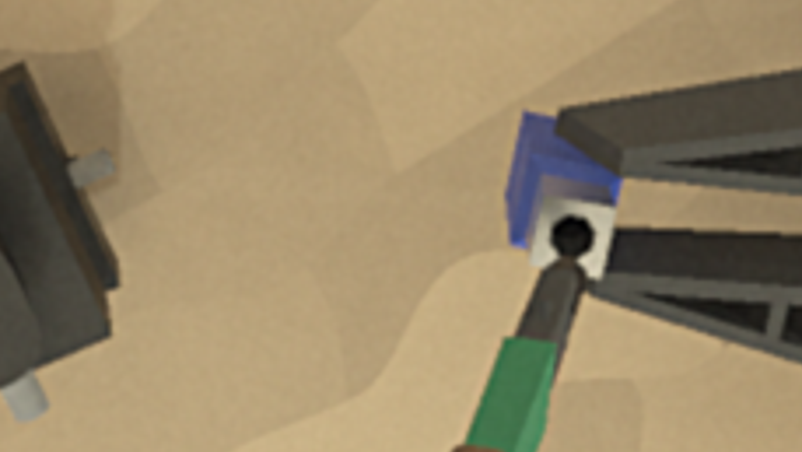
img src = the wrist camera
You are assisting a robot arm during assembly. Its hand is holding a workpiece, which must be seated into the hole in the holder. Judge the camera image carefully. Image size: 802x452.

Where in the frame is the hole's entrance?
(572, 236)
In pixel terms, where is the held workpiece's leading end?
(566, 276)
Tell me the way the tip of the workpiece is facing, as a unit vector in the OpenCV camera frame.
[0.17, -0.32, 0.93]
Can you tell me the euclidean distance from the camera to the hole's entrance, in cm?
21.2 cm
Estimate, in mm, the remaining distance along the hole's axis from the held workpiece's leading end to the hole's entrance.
12.2 mm
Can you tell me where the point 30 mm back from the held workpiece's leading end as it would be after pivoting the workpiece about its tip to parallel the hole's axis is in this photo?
(584, 379)
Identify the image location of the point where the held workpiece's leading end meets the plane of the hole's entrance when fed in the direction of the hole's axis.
(560, 242)
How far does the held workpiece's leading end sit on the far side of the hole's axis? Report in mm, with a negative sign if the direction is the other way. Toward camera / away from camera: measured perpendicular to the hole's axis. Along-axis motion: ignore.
0.3
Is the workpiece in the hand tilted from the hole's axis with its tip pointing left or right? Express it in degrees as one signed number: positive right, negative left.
11
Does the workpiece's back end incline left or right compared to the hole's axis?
Left
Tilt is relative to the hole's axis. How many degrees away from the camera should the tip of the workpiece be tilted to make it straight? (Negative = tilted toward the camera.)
2°
